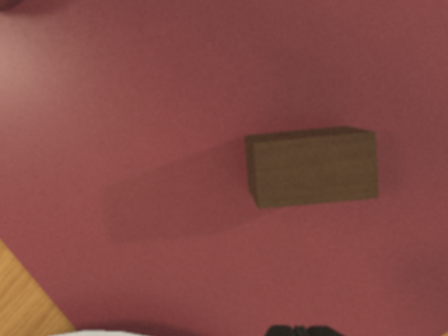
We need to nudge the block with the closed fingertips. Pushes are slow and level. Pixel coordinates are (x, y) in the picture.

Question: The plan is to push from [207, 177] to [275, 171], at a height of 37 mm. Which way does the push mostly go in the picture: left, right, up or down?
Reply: right

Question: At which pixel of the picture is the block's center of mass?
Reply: [305, 164]

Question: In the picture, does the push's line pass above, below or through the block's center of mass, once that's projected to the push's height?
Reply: Through it

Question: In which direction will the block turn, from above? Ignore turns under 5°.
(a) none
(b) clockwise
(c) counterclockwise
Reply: a
